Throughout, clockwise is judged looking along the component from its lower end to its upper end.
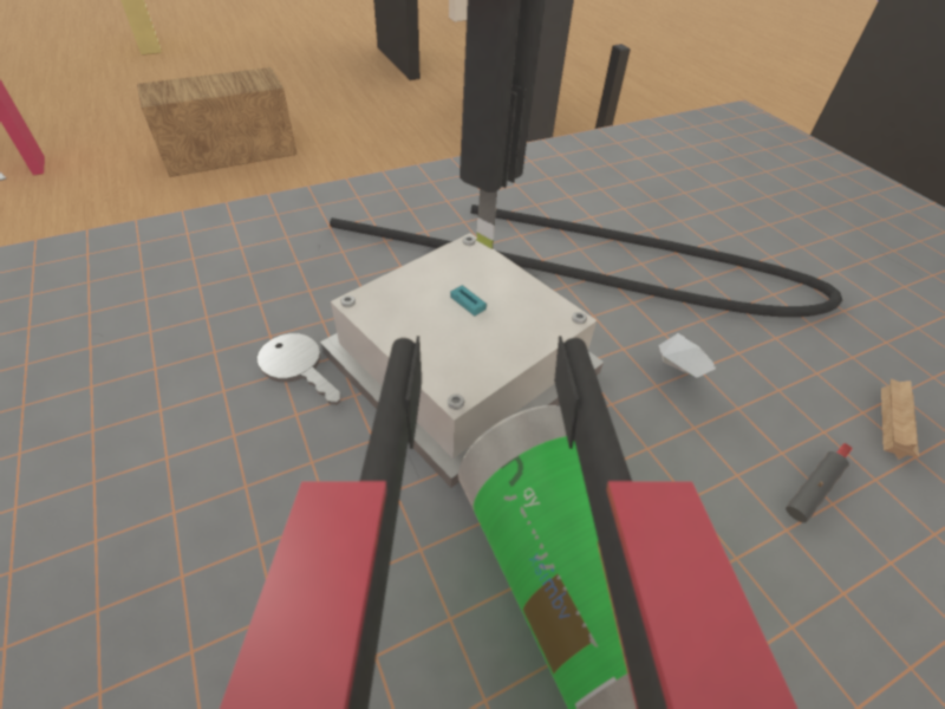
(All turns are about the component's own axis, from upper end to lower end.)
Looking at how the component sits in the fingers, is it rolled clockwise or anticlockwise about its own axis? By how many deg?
anticlockwise, 15°
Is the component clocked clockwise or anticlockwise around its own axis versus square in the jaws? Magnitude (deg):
anticlockwise, 15°
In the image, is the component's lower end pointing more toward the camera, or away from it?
away
